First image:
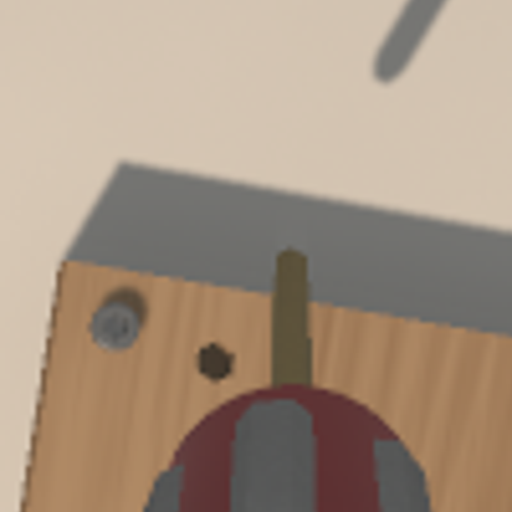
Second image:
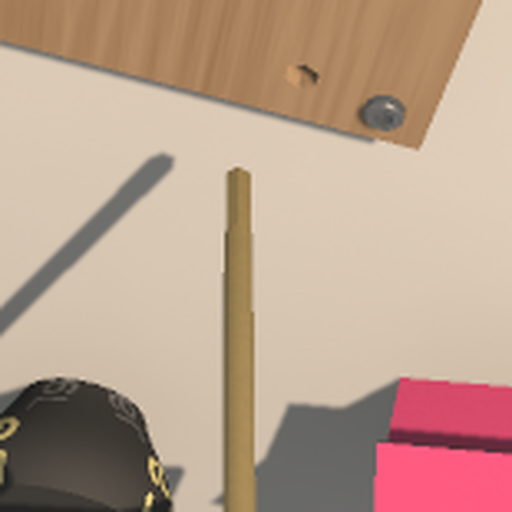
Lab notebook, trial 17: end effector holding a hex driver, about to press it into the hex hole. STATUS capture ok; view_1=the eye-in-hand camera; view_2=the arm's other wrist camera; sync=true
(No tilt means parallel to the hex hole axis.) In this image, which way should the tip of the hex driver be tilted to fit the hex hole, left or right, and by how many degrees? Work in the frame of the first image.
Left, 9.6 degrees

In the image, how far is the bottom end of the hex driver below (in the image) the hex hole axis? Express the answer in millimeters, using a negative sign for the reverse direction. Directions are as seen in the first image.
-8.9

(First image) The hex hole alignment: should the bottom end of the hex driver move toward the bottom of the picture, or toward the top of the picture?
Down

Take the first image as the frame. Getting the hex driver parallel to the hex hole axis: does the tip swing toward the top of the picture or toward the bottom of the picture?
Down

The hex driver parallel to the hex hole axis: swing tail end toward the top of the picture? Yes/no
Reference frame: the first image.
Yes

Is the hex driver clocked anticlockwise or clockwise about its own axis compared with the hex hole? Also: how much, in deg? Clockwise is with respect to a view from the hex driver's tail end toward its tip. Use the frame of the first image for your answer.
Hard to tell from this view: probably between 14.0 degrees clockwise and 21.0 degrees anticlockwise. A closer look or another angle would help.
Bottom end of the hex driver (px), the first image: [290, 264]
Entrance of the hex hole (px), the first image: [215, 361]
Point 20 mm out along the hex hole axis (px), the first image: [249, 356]
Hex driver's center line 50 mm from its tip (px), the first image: [291, 406]
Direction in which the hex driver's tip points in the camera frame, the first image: [-0.01, -0.30, 0.95]
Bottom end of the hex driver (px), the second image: [238, 177]
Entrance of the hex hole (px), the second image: [302, 76]
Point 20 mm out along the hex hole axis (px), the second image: [272, 231]
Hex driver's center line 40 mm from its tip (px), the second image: [239, 434]
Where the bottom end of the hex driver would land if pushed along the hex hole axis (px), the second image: [249, 120]
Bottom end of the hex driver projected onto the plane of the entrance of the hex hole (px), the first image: [276, 268]

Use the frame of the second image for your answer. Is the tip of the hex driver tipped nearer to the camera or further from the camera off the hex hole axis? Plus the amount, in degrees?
Further, 16.8 degrees

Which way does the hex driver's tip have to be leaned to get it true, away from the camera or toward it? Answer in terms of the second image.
Toward
